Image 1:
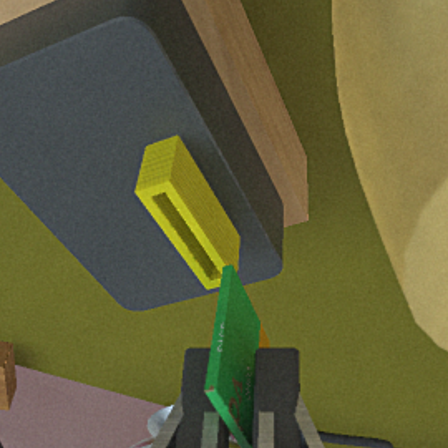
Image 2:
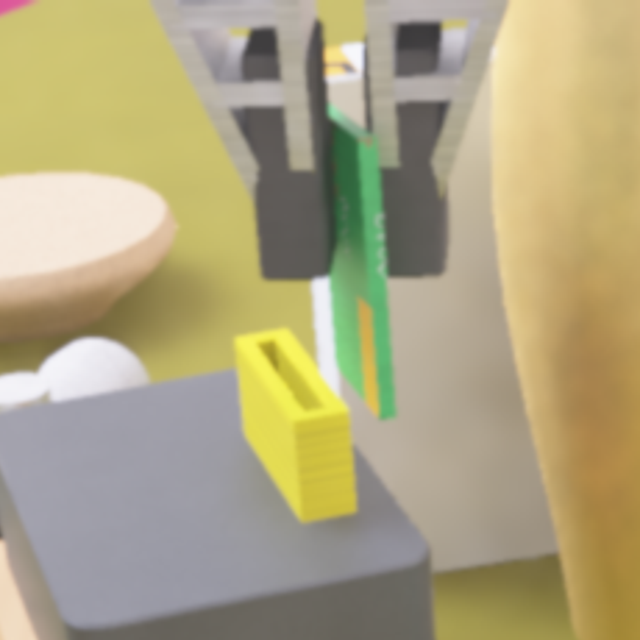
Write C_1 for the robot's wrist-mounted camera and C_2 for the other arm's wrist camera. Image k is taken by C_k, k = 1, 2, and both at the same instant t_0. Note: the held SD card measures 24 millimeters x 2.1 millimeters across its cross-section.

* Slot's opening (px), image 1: (189, 240)
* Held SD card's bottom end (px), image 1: (247, 305)
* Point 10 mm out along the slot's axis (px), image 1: (184, 278)
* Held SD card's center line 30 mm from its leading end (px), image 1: (236, 421)
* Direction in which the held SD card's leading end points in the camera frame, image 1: [0.03, -0.71, 0.70]
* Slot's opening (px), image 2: (289, 373)
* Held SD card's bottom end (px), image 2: (364, 392)
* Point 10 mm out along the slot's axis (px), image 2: (283, 298)
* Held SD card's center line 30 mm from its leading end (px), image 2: (345, 137)
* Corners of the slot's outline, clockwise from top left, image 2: (254, 341), (275, 337), (327, 407), (305, 411)
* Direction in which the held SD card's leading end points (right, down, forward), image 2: [0.08, 0.89, 0.45]
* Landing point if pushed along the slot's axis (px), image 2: (366, 421)
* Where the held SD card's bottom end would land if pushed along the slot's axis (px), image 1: (248, 292)
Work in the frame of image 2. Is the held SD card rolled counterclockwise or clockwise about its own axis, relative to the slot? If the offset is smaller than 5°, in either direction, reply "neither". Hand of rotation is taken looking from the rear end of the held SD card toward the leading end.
neither
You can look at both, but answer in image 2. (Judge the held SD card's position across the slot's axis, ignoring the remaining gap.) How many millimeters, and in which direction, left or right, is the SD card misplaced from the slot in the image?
9.1 mm, right
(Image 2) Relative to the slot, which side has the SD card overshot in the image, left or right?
Right
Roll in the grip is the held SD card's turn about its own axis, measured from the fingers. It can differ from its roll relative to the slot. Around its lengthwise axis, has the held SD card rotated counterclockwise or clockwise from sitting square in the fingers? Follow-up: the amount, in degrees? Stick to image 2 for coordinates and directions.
Counterclockwise, 18°
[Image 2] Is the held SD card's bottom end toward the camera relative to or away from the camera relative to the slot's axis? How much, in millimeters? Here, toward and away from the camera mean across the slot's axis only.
Toward, 16.8 mm
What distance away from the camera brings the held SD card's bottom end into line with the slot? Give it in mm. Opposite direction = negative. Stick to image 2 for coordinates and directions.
16.8
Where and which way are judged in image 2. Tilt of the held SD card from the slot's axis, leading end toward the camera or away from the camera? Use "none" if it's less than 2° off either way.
Toward
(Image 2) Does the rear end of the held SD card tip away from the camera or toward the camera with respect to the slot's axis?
Away
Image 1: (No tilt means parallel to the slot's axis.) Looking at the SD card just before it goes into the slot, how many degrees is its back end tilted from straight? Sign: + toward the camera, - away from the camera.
+6°
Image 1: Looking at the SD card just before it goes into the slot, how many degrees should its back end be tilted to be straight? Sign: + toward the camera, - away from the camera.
-6°
